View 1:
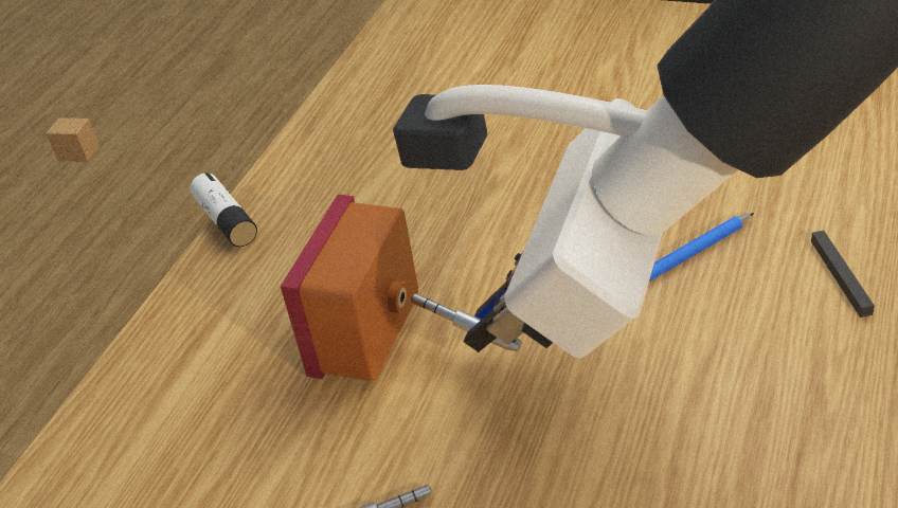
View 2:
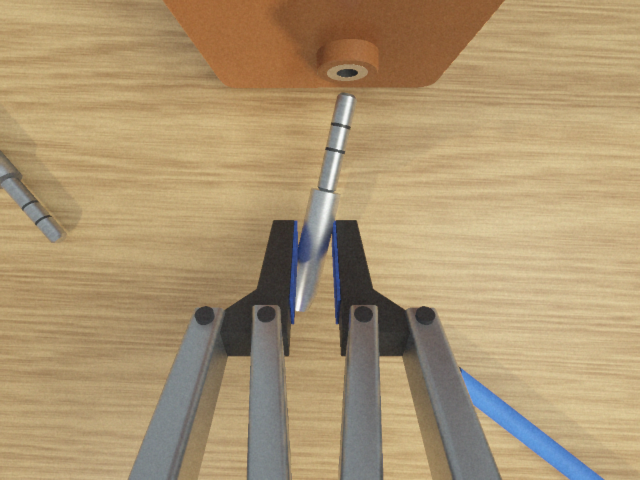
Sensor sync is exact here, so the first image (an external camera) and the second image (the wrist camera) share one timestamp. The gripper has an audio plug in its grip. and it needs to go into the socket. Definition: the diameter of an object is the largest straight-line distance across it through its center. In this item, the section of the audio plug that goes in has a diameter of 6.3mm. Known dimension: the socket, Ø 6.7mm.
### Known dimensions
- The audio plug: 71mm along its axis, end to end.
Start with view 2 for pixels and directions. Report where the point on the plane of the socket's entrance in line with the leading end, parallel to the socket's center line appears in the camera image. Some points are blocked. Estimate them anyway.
[347, 71]
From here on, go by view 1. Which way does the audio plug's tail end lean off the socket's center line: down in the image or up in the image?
down
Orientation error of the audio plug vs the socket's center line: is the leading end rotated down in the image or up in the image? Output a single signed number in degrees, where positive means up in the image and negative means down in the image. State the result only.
15
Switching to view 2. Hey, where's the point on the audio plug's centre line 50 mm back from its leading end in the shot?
[312, 249]
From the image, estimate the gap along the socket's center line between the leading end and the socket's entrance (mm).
6.9 mm
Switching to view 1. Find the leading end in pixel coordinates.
[413, 297]
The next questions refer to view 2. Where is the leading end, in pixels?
[347, 94]
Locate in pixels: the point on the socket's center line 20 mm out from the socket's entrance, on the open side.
[346, 139]
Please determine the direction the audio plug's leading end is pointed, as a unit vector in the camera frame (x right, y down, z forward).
[0.22, -0.95, -0.22]
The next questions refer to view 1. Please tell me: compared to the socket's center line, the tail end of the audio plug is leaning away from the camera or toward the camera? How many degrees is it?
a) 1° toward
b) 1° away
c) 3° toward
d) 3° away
c
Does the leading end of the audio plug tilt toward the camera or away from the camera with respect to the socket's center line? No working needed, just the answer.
away
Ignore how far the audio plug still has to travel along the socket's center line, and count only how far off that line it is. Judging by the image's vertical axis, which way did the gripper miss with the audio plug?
Up
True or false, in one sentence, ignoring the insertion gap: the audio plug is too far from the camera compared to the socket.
False, it is not too far from the camera.
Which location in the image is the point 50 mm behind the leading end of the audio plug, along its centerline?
[486, 331]
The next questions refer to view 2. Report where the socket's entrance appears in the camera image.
[347, 73]
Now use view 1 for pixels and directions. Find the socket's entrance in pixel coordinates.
[402, 297]
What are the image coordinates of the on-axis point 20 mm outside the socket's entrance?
[434, 302]
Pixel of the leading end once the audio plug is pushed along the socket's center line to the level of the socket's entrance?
[402, 296]
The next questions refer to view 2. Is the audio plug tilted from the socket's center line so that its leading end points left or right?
right
